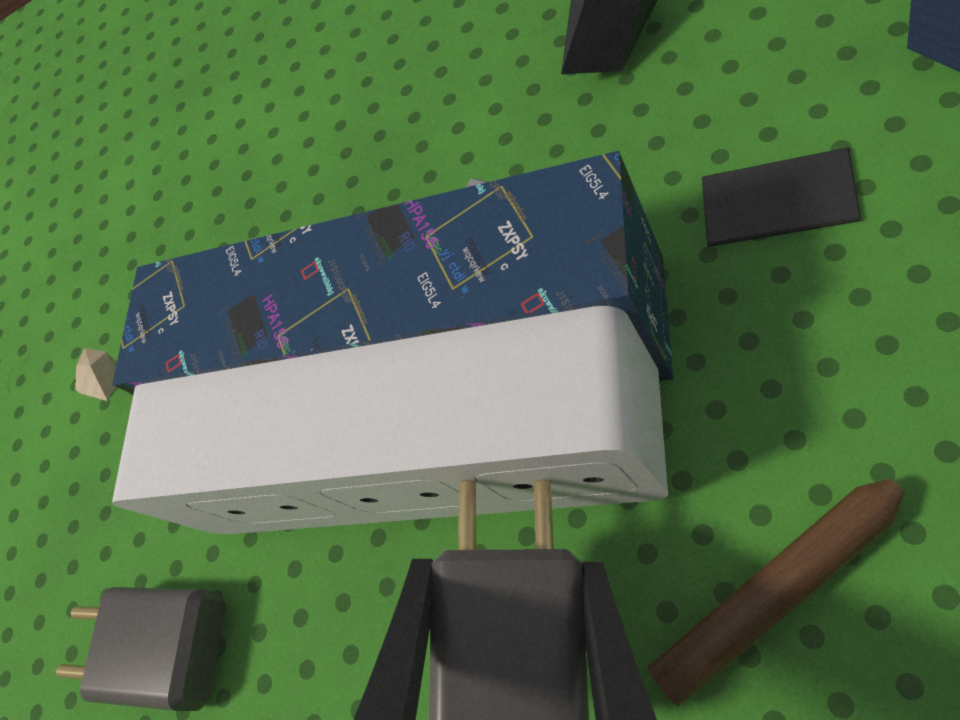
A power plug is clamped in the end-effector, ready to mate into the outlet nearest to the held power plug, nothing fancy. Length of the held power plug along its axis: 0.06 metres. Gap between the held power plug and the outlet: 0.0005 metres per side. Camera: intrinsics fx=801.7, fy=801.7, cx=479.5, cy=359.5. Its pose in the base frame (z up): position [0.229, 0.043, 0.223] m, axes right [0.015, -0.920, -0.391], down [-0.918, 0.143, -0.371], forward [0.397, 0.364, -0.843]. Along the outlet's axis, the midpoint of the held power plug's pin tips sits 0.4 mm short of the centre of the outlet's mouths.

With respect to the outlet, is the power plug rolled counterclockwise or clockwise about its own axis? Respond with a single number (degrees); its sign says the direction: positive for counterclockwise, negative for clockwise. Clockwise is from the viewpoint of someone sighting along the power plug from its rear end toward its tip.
-21
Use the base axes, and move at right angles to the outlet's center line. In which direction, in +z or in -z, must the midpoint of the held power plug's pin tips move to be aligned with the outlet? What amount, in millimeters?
-z, 7.9 mm
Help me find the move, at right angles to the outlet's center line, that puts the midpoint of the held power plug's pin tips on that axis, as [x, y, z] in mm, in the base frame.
[0.0, -11.4, -7.9]
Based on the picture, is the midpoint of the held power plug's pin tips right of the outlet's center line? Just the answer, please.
No
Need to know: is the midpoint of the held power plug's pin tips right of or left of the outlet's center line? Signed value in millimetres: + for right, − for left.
-13.4
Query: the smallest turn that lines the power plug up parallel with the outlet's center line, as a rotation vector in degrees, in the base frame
[0, 2, 0]
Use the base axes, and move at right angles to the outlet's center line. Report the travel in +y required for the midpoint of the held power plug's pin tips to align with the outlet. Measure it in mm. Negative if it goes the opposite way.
-11.4
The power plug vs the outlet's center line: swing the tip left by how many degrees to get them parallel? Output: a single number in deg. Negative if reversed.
-1
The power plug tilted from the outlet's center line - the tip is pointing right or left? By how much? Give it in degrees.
Left, 1°
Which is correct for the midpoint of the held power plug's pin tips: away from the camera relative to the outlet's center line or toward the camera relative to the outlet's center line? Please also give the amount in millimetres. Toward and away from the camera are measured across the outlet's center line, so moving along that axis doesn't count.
Toward, 3.6 mm
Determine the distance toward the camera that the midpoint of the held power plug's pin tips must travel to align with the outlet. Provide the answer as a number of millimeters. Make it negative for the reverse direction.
-3.6
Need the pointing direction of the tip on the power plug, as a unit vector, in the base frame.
[1.00, 0.00, 0.04]
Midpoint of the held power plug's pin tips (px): (504, 481)
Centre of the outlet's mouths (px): (557, 483)
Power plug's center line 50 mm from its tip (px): (508, 694)
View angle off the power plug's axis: 77°
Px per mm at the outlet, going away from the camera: 1.0
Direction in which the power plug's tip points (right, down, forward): [0.00, -0.93, 0.36]
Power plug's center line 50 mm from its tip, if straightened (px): (504, 694)
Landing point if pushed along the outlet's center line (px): (504, 479)
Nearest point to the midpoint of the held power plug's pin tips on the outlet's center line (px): (557, 484)
